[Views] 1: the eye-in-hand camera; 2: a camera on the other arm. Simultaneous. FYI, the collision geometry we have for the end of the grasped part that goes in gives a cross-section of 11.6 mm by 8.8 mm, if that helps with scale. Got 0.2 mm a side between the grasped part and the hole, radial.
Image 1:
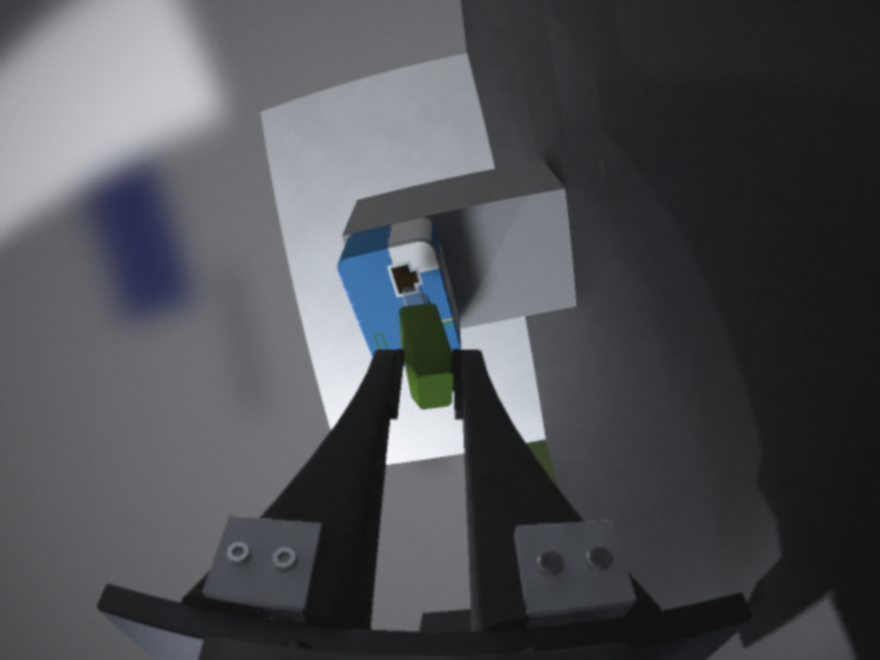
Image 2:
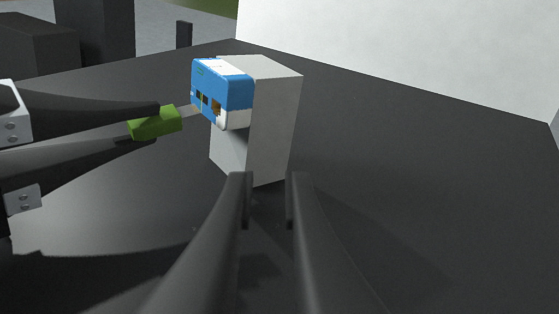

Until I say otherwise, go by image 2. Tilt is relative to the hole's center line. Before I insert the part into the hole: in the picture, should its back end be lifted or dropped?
Lifted
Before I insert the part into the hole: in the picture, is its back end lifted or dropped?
Dropped
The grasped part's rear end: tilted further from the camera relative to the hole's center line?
Yes
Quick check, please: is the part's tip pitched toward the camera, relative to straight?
Yes
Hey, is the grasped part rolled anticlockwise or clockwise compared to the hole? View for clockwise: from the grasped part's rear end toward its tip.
Clockwise
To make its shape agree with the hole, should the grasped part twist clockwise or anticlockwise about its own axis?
Anticlockwise
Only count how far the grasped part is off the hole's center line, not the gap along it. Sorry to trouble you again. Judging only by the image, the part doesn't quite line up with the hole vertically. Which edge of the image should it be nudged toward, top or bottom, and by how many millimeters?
Top, 1.9 mm
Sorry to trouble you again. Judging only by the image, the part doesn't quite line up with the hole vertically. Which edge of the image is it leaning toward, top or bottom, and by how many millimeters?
Bottom, 1.9 mm
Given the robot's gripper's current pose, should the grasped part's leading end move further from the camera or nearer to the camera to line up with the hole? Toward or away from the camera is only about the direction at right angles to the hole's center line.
Nearer
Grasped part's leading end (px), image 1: (412, 301)
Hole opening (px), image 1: (403, 279)
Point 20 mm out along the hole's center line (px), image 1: (400, 308)
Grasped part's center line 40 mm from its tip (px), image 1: (431, 374)
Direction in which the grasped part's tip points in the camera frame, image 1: [-0.18, -0.58, 0.79]
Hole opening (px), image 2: (216, 106)
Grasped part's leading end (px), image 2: (198, 111)
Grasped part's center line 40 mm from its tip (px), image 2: (141, 126)
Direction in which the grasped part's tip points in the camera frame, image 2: [0.84, -0.30, 0.46]
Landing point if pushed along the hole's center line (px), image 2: (214, 109)
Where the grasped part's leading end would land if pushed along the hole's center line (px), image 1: (413, 283)
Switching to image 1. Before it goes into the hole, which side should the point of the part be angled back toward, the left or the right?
It should be angled back toward the right.
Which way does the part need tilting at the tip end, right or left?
Right
